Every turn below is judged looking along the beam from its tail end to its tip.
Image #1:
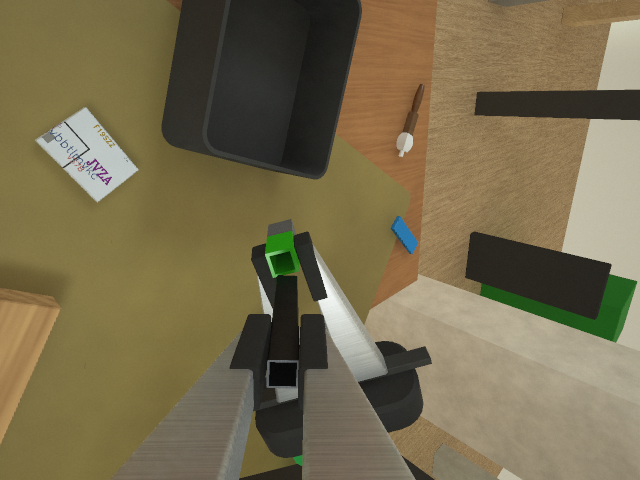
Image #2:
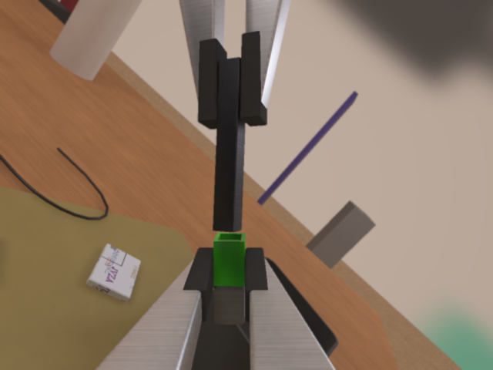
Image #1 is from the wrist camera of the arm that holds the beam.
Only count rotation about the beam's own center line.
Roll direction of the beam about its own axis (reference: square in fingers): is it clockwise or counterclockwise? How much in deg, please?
3° clockwise
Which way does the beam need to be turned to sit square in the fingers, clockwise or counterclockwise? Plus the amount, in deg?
3° counterclockwise
